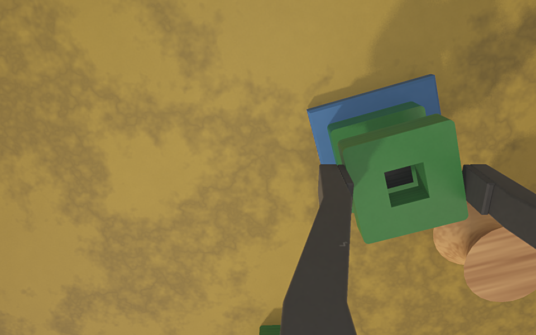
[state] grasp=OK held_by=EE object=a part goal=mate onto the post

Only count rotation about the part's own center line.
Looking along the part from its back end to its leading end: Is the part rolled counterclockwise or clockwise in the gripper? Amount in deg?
16° counterclockwise
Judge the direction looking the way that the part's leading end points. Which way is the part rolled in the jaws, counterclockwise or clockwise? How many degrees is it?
16° counterclockwise
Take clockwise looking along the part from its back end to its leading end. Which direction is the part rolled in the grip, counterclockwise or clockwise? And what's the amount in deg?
16° counterclockwise
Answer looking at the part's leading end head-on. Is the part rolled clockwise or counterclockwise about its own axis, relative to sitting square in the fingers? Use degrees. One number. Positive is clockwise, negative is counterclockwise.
16
